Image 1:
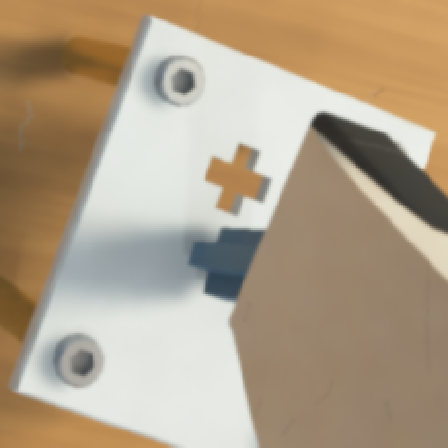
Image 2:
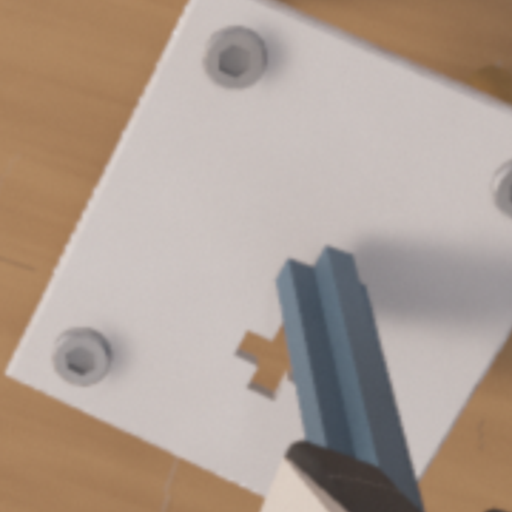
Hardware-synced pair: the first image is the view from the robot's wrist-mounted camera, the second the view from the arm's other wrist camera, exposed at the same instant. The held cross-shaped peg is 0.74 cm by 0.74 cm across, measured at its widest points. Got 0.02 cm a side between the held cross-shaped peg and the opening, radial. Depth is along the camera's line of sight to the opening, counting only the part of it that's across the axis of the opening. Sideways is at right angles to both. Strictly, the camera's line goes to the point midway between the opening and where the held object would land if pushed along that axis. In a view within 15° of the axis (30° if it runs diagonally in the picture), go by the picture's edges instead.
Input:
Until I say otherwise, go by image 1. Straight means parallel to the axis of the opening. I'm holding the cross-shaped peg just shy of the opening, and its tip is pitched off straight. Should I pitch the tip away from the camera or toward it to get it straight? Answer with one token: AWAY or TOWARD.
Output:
TOWARD
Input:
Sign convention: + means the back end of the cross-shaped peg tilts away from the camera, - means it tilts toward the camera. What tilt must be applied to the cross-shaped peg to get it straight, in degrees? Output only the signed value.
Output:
+10
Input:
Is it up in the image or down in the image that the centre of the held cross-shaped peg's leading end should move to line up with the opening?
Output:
Up
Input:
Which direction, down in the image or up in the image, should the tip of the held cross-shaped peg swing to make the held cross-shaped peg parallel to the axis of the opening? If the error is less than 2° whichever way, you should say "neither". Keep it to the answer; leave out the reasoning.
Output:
Up
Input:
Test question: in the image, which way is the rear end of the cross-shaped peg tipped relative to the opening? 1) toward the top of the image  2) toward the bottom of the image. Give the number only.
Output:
1
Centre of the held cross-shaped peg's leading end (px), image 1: [222, 263]
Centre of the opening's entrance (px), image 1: [238, 179]
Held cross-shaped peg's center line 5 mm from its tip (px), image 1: [237, 265]
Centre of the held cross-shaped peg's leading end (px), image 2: [320, 281]
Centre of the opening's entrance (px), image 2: [279, 360]
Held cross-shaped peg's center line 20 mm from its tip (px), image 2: [350, 415]
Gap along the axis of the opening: 1.8 mm
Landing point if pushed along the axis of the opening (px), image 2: [319, 273]
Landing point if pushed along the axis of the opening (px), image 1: [215, 260]
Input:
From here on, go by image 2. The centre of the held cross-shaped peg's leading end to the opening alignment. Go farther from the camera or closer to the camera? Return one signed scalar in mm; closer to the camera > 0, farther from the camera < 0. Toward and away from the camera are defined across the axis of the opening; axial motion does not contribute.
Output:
-8.4
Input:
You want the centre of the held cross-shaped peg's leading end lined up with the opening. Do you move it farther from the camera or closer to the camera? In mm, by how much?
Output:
Farther, 8.4 mm
